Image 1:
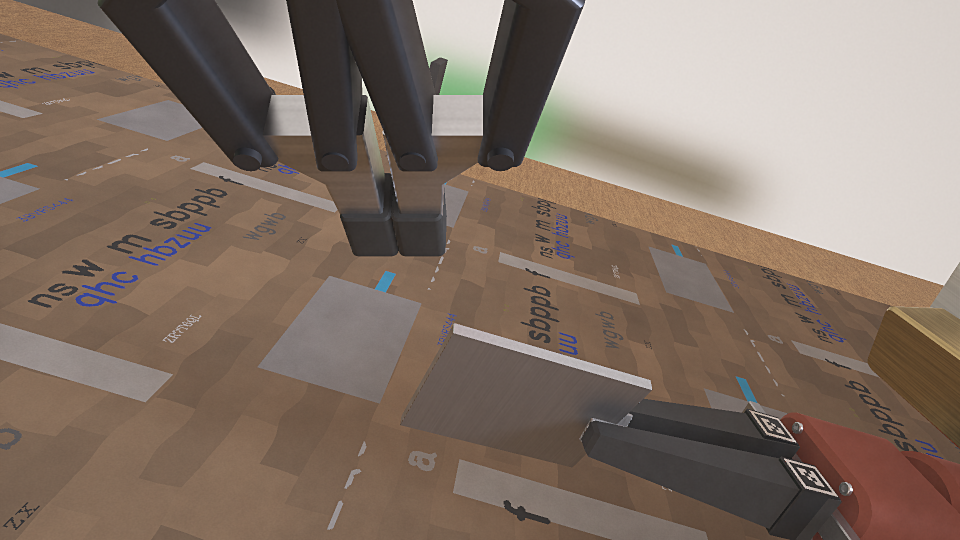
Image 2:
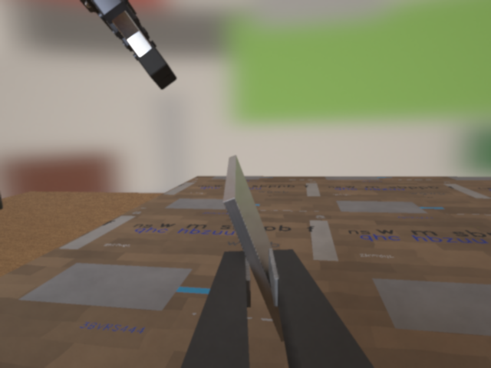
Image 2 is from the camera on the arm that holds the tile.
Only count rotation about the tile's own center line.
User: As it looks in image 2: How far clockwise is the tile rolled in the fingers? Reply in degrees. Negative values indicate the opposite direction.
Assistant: -19

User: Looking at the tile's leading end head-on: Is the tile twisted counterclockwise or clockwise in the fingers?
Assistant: clockwise
